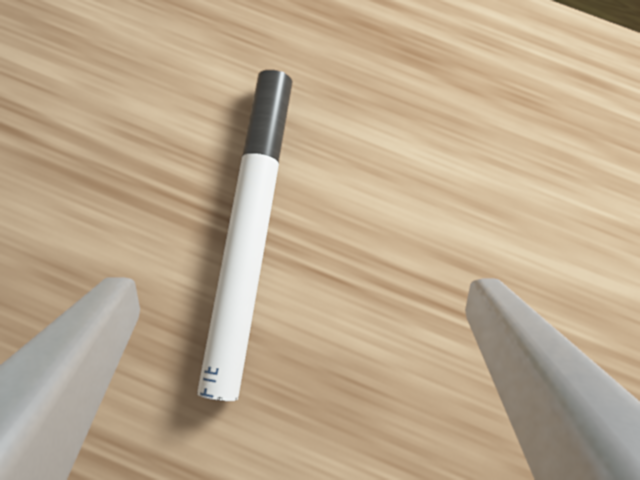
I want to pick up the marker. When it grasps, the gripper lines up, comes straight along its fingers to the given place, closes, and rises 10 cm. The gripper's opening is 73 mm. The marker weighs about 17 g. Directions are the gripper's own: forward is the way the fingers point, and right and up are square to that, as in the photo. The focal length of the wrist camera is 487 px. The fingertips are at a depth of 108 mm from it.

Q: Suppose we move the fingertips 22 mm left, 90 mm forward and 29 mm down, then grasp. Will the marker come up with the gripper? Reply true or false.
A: false

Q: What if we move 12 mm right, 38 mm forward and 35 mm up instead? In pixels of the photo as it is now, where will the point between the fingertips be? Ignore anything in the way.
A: (351, 98)
